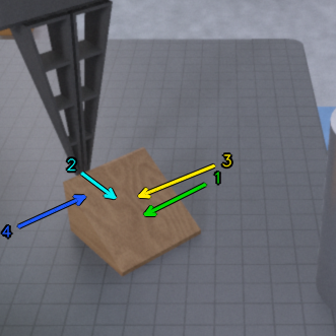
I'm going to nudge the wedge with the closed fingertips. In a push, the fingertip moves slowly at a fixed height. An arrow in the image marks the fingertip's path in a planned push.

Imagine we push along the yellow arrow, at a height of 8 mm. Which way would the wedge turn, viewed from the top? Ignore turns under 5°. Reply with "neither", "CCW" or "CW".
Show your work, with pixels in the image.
The push goes from [213, 165] to [140, 195].
In the image, it goes mostly left.
The center of mass is at [126, 209]. Projected to the push's height, it's at [127, 215].
The push's line passes above the center of mass.
Pushing left, above the center of mass, turns it counterclockwise.
Answer: CCW
